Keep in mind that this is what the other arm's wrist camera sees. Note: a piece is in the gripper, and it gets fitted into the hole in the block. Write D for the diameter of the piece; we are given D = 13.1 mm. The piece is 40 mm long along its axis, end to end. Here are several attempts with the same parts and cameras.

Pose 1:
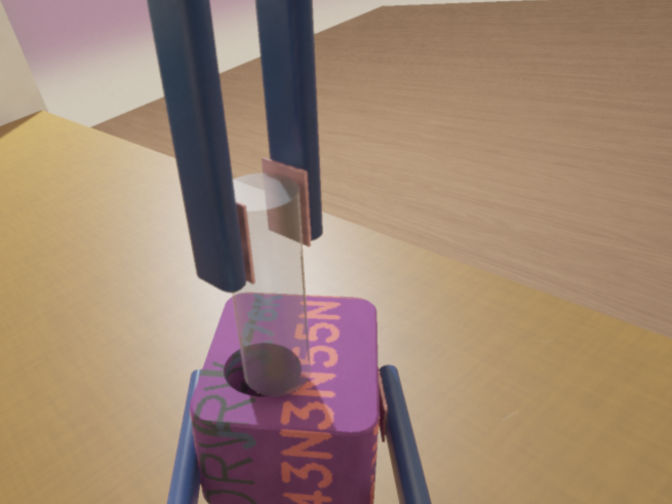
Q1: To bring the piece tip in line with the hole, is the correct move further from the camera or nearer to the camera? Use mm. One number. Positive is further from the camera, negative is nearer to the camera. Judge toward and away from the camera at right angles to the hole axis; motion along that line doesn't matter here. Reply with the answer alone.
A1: 3.3
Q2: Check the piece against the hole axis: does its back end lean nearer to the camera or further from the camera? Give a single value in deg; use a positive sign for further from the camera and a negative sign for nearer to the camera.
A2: -2
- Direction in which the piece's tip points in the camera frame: [0.09, 0.85, 0.52]

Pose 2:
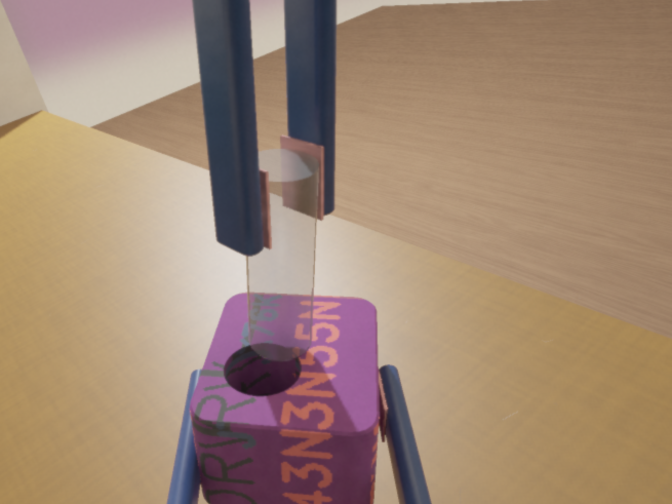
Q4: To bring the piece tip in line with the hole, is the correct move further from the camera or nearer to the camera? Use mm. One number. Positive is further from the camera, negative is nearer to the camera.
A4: -5.3
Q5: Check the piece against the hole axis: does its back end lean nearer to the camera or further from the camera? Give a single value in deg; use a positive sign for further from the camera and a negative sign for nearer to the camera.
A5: -3
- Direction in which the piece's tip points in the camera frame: [0.01, 0.85, 0.53]

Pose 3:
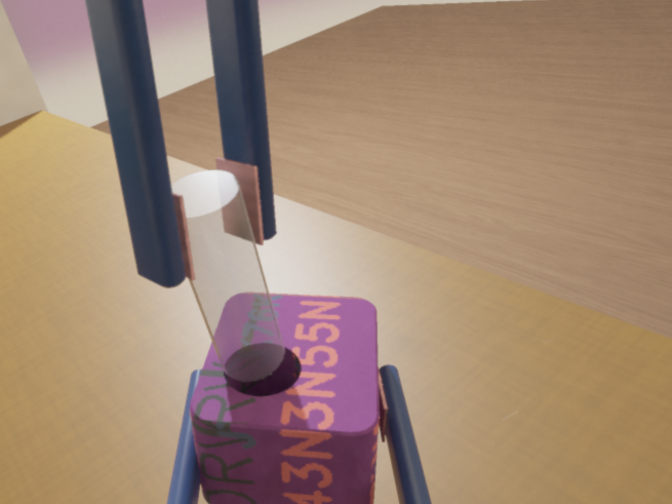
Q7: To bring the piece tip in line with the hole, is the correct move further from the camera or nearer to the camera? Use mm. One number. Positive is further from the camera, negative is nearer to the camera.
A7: -0.7
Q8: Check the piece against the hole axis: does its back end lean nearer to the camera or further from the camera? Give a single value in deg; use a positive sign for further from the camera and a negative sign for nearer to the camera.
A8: -8
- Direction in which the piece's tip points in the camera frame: [0.20, 0.78, 0.60]

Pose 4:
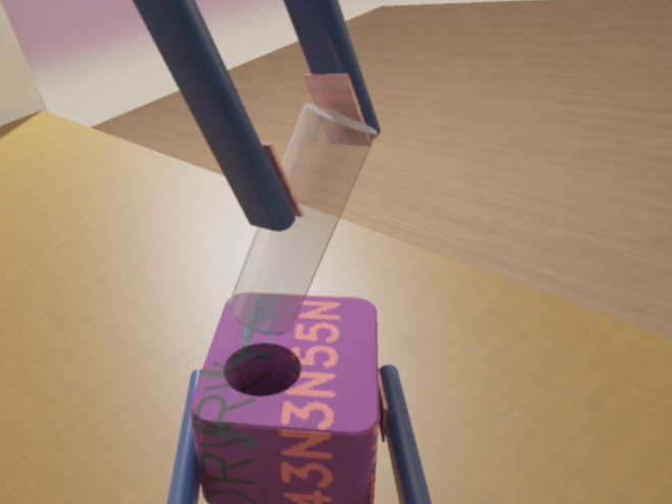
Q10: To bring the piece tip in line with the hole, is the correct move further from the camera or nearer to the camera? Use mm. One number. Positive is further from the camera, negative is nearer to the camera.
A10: -0.1
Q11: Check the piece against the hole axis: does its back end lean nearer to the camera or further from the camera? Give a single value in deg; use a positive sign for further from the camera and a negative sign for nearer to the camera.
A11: 7
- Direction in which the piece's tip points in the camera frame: [-0.35, 0.88, 0.34]

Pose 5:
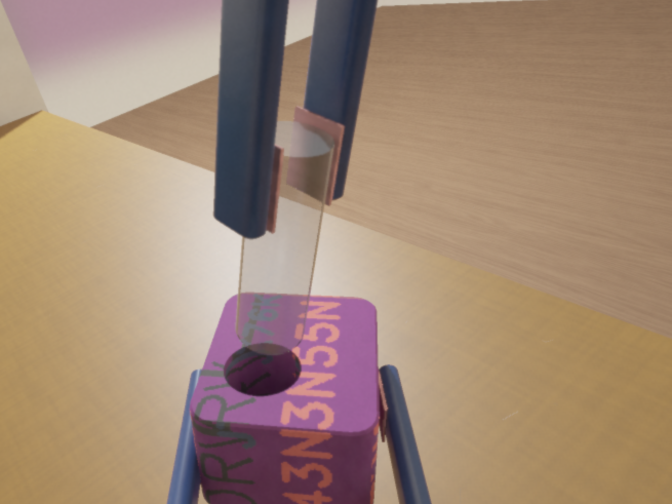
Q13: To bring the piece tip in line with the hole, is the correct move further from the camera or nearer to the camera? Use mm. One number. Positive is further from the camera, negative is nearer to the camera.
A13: 1.8
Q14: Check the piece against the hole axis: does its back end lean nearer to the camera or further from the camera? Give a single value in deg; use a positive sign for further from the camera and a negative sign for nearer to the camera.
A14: -5
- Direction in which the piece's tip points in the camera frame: [-0.09, 0.83, 0.55]

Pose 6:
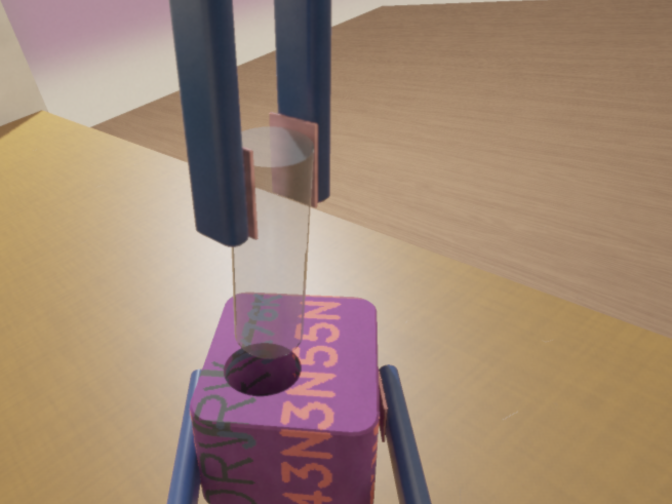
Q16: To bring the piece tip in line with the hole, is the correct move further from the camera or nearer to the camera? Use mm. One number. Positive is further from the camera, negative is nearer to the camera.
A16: 2.0
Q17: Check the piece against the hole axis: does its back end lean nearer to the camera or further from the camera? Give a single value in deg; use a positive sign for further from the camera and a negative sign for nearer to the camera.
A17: -7
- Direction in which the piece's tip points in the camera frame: [-0.01, 0.81, 0.59]

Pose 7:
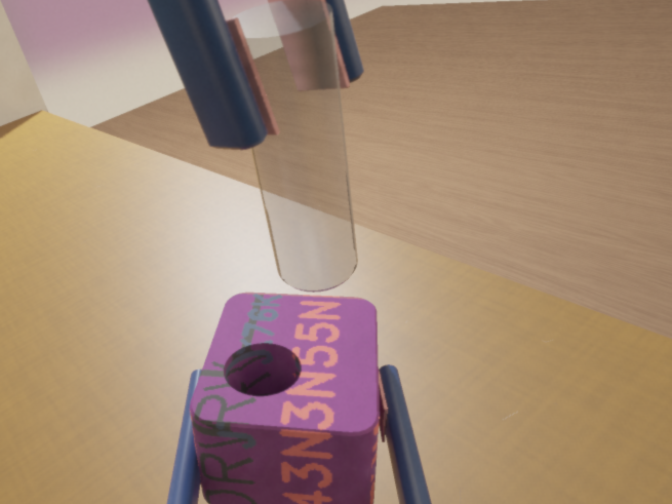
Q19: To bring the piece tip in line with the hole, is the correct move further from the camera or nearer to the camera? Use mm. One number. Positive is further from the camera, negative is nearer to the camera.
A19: 10.1
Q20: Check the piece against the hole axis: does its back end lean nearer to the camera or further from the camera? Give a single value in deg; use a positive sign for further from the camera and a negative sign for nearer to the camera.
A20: -8
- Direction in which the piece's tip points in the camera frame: [0.17, 0.78, 0.60]

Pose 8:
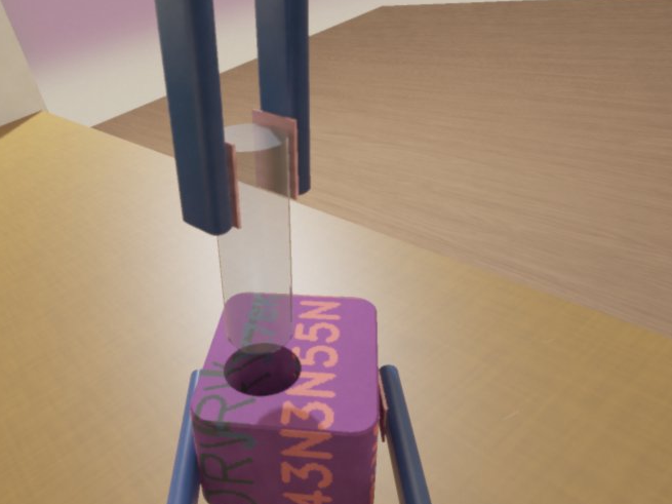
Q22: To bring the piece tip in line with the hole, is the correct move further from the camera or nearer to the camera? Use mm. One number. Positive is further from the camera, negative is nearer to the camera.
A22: 0.0
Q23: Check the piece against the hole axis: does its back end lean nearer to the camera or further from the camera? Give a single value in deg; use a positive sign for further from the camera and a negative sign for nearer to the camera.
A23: 0
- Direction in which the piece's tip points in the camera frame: [0.04, 0.87, 0.49]
